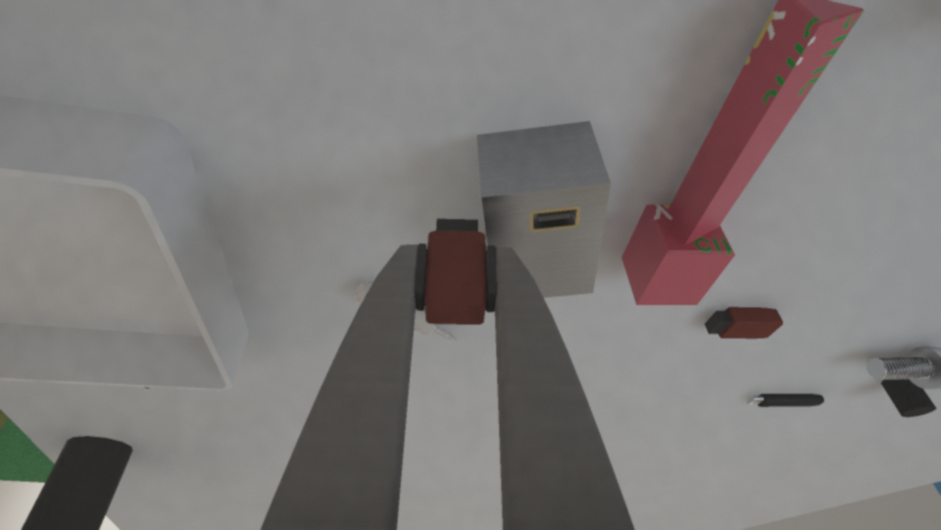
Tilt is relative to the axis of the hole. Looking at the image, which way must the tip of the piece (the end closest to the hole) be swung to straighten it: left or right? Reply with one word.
left
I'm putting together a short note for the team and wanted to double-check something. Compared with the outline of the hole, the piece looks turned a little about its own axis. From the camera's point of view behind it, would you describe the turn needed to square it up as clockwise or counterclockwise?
Counterclockwise
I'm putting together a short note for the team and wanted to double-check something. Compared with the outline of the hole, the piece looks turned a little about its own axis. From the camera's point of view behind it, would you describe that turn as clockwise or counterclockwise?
Clockwise
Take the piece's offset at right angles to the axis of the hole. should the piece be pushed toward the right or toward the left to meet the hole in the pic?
toward the right
